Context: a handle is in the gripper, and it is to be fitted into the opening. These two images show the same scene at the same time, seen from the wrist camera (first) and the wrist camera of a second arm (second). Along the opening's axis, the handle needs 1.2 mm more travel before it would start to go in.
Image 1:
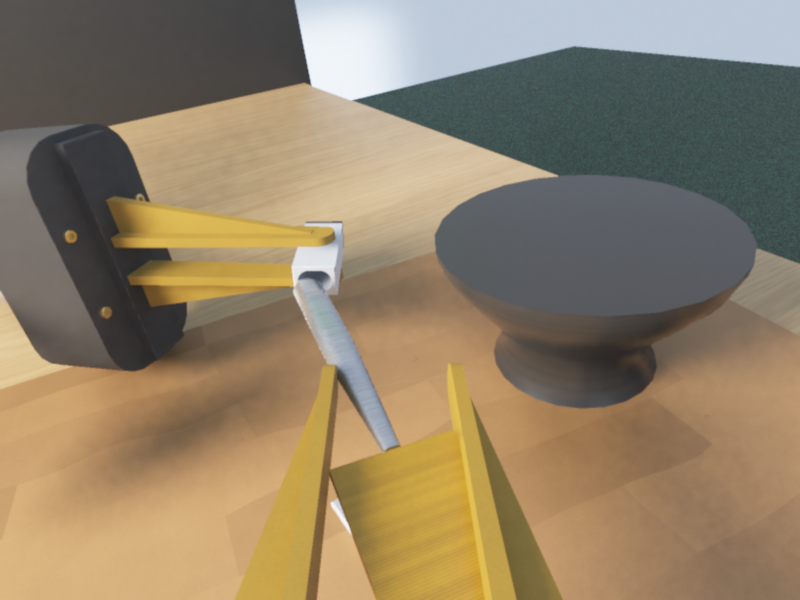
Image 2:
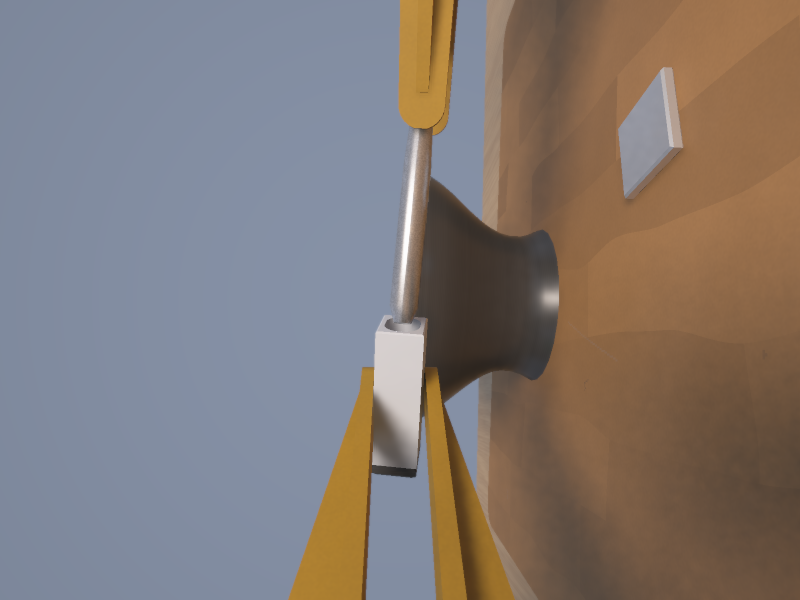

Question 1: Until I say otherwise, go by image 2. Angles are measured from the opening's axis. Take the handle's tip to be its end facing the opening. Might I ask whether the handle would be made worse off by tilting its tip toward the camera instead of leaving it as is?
Yes
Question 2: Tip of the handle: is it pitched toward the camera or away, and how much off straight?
Toward, 21°
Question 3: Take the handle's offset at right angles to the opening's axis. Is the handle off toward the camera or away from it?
toward
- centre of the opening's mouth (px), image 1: (314, 281)
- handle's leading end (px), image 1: (305, 283)
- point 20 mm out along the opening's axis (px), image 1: (307, 313)
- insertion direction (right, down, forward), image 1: [-0.03, -0.53, 0.85]
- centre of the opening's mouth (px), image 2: (403, 324)
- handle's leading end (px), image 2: (402, 323)
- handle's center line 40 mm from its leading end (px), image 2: (417, 165)
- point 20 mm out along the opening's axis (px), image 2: (406, 245)
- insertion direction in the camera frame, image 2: [-0.04, 0.96, 0.26]
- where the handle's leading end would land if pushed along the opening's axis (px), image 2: (402, 328)
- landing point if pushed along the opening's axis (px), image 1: (305, 282)
